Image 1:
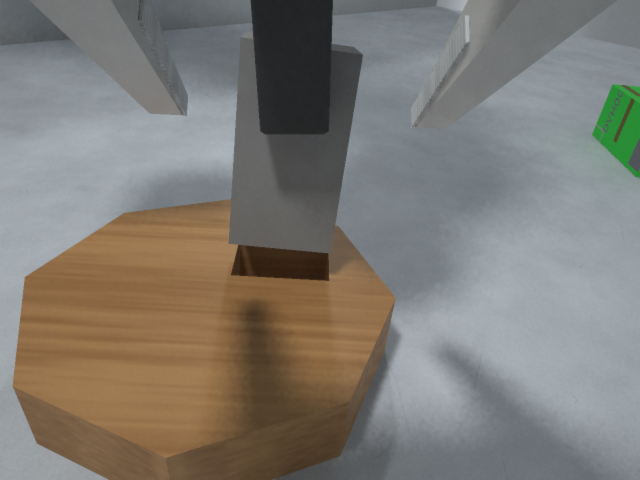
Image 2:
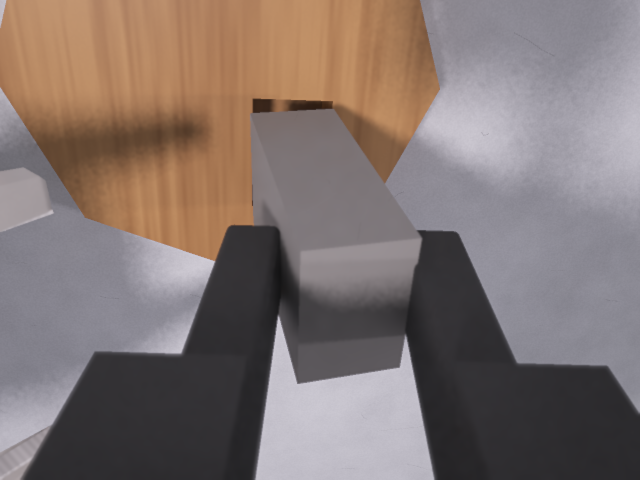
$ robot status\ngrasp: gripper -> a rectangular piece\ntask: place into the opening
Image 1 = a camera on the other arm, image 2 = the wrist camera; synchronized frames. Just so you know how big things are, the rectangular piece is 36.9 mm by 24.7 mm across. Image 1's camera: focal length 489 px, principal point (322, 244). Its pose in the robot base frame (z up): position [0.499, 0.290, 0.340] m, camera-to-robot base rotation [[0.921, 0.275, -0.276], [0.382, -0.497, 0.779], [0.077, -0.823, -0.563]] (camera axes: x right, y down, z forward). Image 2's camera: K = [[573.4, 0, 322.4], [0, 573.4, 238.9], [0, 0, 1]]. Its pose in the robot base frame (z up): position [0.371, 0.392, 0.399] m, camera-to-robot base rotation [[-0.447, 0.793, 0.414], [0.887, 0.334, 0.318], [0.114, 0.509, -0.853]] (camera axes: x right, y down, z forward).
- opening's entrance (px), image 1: (282, 258)
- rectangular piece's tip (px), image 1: (280, 233)
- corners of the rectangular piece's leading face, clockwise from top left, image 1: (235, 216), (326, 225), (330, 253), (228, 243)
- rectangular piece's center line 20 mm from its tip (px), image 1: (286, 184)
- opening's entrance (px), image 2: (290, 155)
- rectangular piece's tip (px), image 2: (291, 168)
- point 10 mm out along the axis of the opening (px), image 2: (292, 168)
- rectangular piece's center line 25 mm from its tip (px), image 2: (309, 209)
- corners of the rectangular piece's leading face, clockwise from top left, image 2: (250, 113), (333, 108), (327, 215), (253, 222)
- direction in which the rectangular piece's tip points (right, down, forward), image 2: [-0.24, -0.56, 0.80]
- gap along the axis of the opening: 12.1 mm
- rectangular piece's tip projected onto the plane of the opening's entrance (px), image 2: (289, 153)
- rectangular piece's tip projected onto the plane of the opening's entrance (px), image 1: (279, 259)
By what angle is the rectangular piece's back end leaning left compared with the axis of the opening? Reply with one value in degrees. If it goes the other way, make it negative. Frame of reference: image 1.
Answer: -4
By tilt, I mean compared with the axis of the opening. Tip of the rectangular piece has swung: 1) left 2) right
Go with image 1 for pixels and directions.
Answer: 1
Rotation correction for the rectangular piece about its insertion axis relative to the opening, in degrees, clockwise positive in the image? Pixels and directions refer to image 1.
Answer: +2
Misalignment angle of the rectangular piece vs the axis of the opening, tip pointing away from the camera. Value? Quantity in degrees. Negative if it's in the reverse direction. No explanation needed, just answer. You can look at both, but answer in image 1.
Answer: -8
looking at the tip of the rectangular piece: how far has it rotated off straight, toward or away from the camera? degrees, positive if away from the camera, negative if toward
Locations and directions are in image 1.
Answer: -8°
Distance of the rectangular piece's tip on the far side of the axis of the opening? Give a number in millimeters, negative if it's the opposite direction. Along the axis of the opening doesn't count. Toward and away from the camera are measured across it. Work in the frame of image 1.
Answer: -0.5
